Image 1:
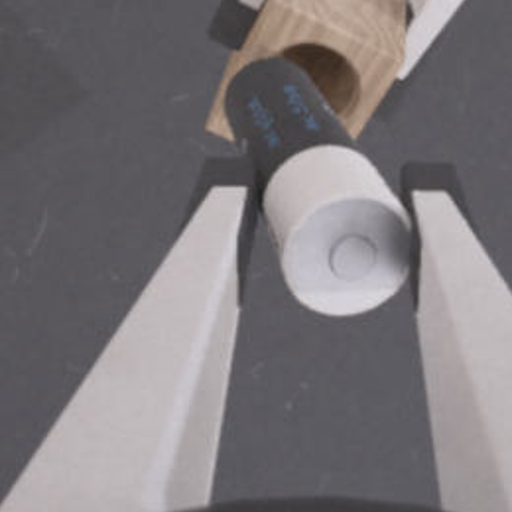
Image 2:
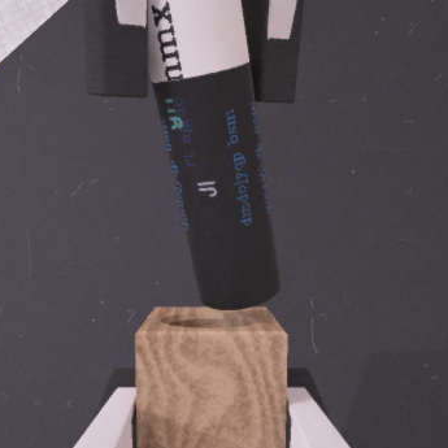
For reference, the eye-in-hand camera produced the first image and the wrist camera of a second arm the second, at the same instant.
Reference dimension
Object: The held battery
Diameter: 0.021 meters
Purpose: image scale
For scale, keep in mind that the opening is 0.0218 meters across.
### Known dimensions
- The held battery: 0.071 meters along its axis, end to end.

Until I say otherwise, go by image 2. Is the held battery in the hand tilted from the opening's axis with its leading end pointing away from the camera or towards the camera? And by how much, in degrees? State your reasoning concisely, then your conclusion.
If it were straight, the held battery would be seen about 84° from end-on
It's seen about 64° from end-on
Its back end leans 84 - 64 = 20° towards the camera, so its leading end points away from the camera
=> 20 degrees away
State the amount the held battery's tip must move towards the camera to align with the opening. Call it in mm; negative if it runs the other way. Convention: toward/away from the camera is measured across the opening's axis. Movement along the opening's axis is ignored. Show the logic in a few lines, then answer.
Image 2: leading end at [240, 291], opening at [210, 319]
Image 1: leading end at [269, 100], opening at [309, 86]
Let g be the gap along the axis, d the offset away from image 2's camera, and s the offset to the right in image 2
s ≈ 7.4 mm
In image 2 it looks 7.2 mm out along the axis: 0.99 g + 0.15 d = 7.2
In image 1 it looks 4.8 mm out along the axis: 0.53 g + 0.8 d - 0.28 s = 4.8
Solving: g = 6.6 mm, d = 4.2 mm
=> 4.2
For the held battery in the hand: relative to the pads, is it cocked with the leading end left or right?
right
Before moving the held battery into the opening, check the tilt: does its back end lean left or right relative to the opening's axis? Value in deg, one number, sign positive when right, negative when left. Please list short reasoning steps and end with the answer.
Leading end at [240, 291]
50 mm back along its center line: [202, 82]
If it were straight, that would be at [241, 84]
The difference has a component of 38.8 px left
At about 4.41 px/mm, that's 38.8 / 4.41 = 8.8 mm
Its back end leans asin(8.8 / 50) = 10° that way, so its leading end points right
=> -10
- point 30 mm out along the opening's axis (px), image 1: [294, 163]
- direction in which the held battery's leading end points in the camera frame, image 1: [-0.22, -0.28, 0.93]
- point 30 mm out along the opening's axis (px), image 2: [210, 196]
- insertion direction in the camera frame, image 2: [0.00, 0.99, 0.13]
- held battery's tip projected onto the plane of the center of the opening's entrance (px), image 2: [239, 317]
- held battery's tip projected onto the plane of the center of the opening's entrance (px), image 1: [273, 85]
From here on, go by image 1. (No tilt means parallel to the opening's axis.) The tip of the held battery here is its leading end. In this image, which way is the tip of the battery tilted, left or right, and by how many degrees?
Left, 15 degrees
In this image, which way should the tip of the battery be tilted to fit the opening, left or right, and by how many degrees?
Right, 15 degrees
